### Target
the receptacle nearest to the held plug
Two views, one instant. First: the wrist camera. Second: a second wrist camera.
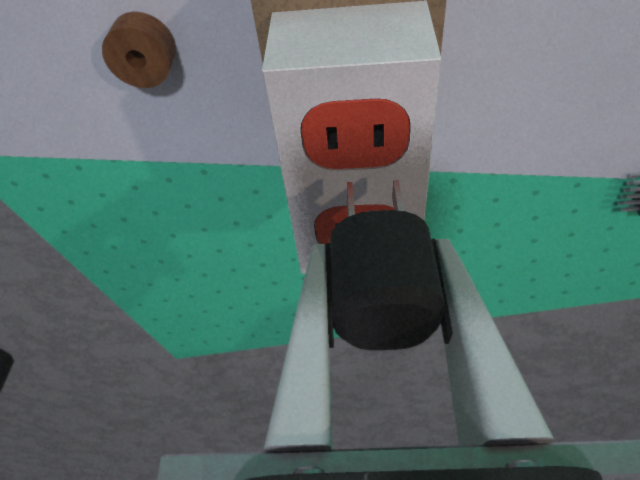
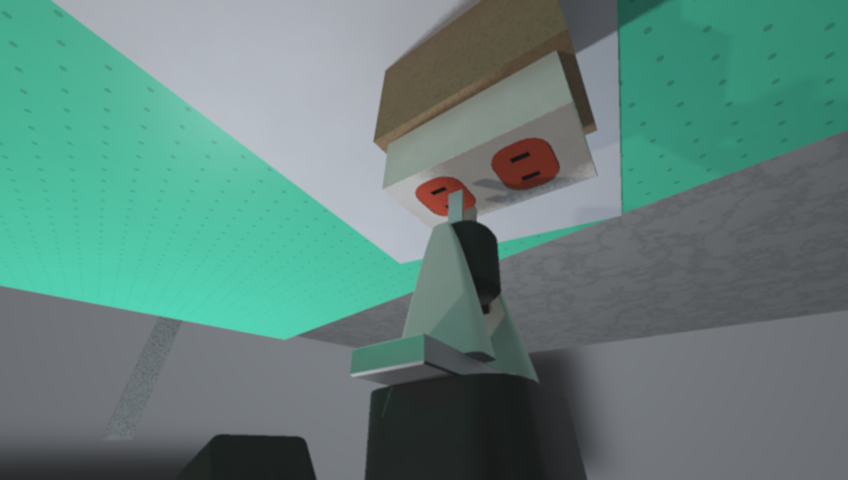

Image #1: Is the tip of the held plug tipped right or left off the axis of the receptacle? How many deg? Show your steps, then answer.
Tip at (372, 188)
30 mm back along its center line: (382, 275)
If it were straight, that would be at (378, 275)
The difference has a component of 4.6 px right
At about 4.19 px/mm, that's 4.6 / 4.19 = 1.1 mm
Its back end leans asin(1.1 / 30) = 2° that way, so its tip points left
=> Left, 2°
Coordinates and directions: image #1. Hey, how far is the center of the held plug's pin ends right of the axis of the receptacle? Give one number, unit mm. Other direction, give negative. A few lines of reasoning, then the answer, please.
Tip at (372, 188), receptacle at (355, 137)
Gap along the axis ≈ 8.8 mm
Pushed straight in, it lands at (370, 167)
Its miss has a component of 13.8 px right
Scale that way ≈ 3.57 px/mm
Offset = 13.8 / 3.57 = 3.9 mm
=> 3.9
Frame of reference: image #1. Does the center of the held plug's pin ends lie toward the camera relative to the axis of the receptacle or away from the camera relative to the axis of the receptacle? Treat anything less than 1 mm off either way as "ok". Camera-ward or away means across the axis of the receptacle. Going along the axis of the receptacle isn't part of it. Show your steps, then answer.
Image #1: tip at (372, 188), receptacle at (355, 137)
Image #2: tip at (463, 200), receptacle at (446, 198)
Let g be the gap along the axis, d the offset away from image #1's camera, and s the offset to the right in image #1
s ≈ 3.9 mm
In image #1 it looks 14.2 mm out along the axis: 0.62 g + 0.78 d - 0.02 s = 14.2
In image #2 it looks 1.1 mm out along the axis: 0.79 g - 0.34 d - 0.52 s = 1.1
Solving: g = 8.8 mm, d = 11.3 mm
=> Away
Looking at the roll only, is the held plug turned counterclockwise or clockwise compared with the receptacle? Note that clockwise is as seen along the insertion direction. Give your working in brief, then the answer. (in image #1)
Across its tip, its midline runs from (346, 189) to (397, 187)
Matched to the receptacle, that would run from (346, 190) to (397, 186)
So it's rolled about 2° clockwise
=> Clockwise
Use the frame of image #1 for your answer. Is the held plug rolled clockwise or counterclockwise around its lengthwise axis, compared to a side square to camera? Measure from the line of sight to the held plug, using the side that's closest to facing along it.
Clockwise
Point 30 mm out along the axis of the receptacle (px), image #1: (358, 217)
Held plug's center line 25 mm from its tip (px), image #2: (463, 250)
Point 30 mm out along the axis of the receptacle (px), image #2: (445, 254)
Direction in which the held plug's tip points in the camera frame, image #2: [0.06, -0.85, 0.53]
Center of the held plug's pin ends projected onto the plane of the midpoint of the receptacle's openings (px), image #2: (462, 185)
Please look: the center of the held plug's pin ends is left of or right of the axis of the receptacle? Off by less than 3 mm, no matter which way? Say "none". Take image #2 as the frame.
Right
